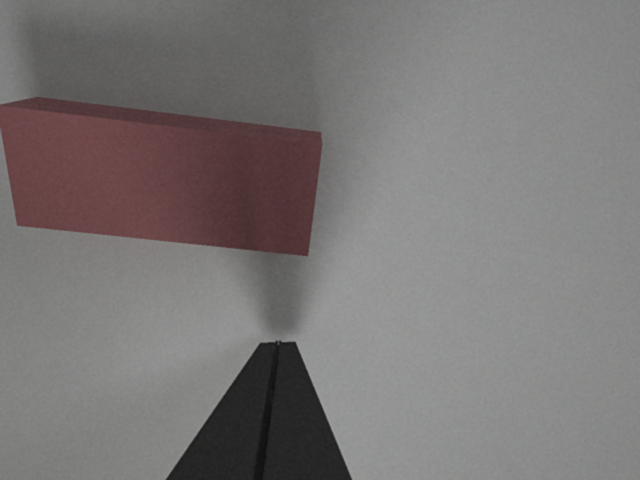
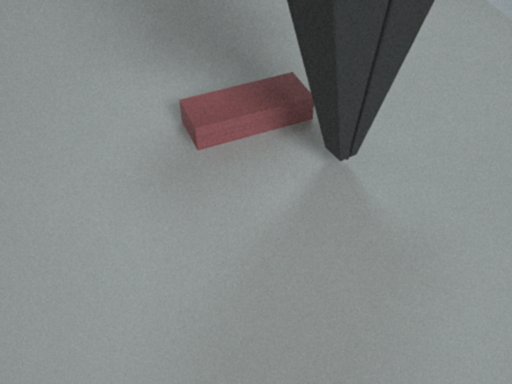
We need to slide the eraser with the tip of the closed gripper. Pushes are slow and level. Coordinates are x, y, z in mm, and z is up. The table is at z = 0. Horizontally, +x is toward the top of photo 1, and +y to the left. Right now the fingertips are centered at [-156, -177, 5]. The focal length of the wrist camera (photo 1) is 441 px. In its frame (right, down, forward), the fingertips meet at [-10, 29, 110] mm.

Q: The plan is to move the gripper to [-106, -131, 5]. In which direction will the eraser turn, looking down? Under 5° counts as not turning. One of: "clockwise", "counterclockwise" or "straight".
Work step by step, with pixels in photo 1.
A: The push goes from [279, 356] to [41, 158].
In photo 1, it goes mostly left.
The center of mass is at [174, 177].
The push's line passes below the center of mass.
Pushing left, below the center of mass, turns it clockwise.
Answer: clockwise
